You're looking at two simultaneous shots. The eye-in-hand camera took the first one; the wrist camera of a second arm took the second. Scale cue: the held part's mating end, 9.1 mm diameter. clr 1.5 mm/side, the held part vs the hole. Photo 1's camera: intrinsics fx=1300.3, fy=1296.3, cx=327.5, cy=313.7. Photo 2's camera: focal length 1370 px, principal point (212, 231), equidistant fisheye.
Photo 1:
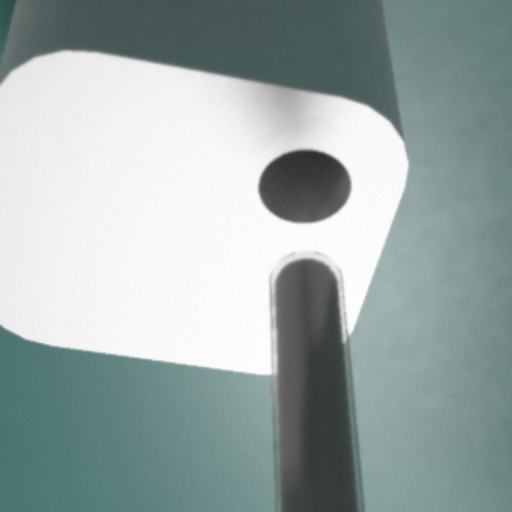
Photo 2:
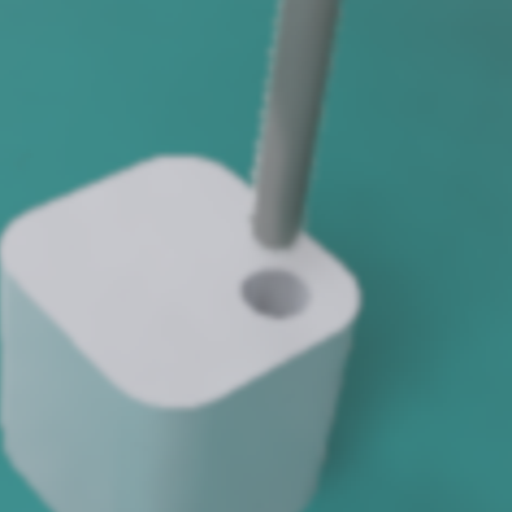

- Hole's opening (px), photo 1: (304, 187)
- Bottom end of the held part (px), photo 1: (305, 275)
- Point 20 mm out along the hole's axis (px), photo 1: (311, 293)
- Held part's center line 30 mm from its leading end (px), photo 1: (317, 465)
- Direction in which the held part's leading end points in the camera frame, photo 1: [-0.05, -0.68, 0.73]
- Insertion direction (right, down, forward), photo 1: [-0.05, -0.68, 0.73]
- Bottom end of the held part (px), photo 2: (273, 239)
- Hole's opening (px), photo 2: (276, 293)
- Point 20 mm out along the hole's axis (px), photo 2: (291, 200)
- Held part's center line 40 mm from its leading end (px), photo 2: (307, 25)
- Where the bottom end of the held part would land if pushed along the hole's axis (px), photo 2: (263, 301)
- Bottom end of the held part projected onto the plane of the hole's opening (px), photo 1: (301, 206)
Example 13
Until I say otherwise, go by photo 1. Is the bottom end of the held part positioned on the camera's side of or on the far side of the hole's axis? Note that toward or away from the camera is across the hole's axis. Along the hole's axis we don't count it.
Far side
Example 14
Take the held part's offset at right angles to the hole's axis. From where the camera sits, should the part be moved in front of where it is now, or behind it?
in front
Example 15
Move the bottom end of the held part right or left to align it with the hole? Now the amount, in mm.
Right, 1 mm
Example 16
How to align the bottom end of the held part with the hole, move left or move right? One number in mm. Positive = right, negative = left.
1
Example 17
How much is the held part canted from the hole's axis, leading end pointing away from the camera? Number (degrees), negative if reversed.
0.1
